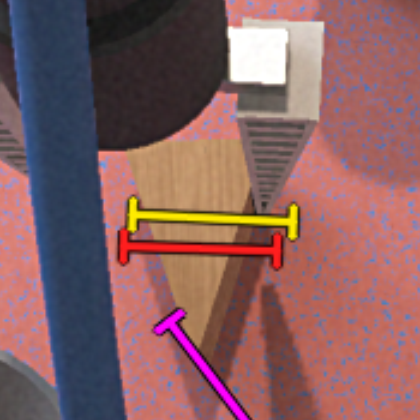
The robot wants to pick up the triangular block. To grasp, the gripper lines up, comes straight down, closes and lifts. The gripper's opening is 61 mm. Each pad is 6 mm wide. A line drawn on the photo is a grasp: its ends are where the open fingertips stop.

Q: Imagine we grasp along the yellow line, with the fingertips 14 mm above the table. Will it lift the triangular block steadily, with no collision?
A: Yes.
